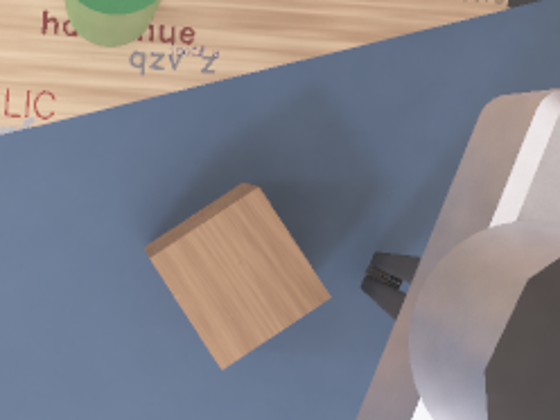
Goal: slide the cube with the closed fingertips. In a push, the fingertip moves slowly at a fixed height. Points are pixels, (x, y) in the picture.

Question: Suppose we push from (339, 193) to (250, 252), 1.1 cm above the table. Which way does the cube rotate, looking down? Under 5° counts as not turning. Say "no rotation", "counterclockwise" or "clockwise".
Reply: no rotation
